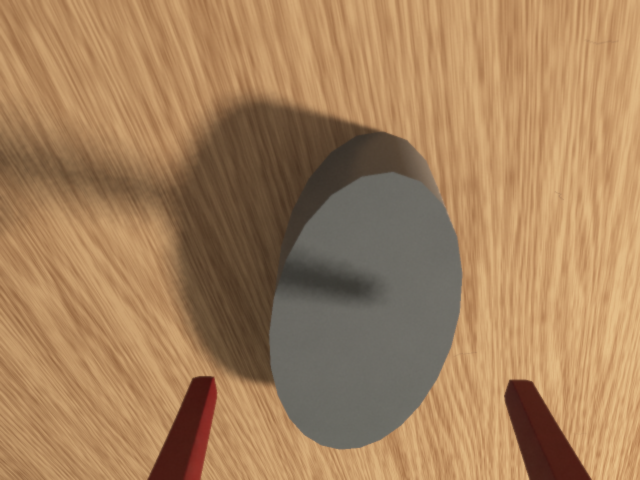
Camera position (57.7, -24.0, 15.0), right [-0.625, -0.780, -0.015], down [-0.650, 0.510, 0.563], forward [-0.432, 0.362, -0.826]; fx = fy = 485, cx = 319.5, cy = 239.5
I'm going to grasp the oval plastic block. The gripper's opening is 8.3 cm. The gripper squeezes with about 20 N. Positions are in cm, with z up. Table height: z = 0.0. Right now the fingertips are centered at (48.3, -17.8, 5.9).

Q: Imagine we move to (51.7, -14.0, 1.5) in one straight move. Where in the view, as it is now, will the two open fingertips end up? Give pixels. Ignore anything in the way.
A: (98, 277) and (328, 278)

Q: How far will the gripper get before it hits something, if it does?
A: About 4.6 cm

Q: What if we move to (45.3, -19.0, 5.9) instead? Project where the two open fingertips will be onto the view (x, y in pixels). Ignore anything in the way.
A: (312, 419) and (587, 422)

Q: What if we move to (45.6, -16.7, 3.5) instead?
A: (260, 381) and (492, 384)

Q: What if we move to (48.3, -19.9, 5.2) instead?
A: (274, 333) and (569, 336)

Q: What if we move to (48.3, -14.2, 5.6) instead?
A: (137, 423) and (398, 426)
